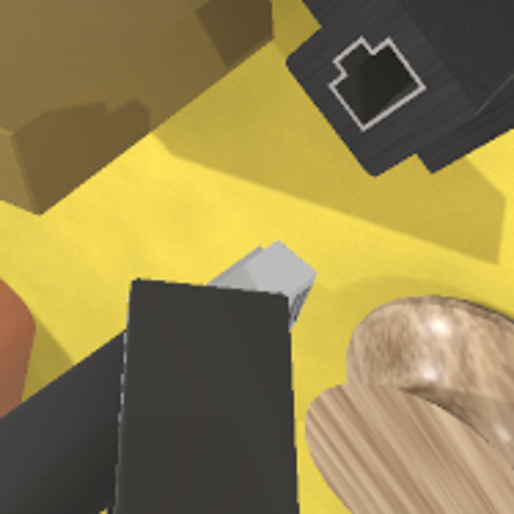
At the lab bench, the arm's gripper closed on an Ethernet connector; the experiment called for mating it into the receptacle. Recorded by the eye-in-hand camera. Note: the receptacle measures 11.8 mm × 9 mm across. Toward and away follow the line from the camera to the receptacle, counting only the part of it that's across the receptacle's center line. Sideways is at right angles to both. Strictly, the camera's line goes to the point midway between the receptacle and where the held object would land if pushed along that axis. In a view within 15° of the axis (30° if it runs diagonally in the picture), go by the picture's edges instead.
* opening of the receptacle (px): (375, 86)
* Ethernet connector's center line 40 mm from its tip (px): (44, 471)
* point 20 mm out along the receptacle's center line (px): (291, 162)
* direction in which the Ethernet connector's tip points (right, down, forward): [0.66, -0.53, 0.53]
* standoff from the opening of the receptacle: 25.6 mm
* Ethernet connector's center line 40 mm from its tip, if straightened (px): (72, 502)
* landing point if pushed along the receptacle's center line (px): (388, 180)
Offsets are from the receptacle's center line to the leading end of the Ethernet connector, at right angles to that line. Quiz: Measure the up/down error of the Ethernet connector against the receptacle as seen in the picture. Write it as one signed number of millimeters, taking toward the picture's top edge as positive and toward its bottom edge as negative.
-10.6 mm
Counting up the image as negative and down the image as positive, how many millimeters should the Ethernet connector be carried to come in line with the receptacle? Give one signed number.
-10.6 mm
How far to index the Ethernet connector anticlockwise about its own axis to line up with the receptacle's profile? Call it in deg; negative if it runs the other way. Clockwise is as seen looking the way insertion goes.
-26
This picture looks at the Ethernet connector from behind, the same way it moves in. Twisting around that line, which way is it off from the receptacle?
Counterclockwise.
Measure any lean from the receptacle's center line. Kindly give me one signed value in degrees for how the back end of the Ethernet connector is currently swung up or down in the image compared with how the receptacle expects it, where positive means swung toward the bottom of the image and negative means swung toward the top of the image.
-6°
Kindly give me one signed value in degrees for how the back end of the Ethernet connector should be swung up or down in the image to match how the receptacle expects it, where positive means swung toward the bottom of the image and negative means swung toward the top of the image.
+6°
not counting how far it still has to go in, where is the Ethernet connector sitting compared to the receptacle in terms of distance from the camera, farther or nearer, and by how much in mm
farther, 9.8 mm
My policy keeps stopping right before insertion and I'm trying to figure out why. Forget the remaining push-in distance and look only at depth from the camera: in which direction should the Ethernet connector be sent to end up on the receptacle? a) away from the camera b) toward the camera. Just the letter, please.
b
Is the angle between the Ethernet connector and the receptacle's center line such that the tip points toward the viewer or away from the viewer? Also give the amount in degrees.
0 deg
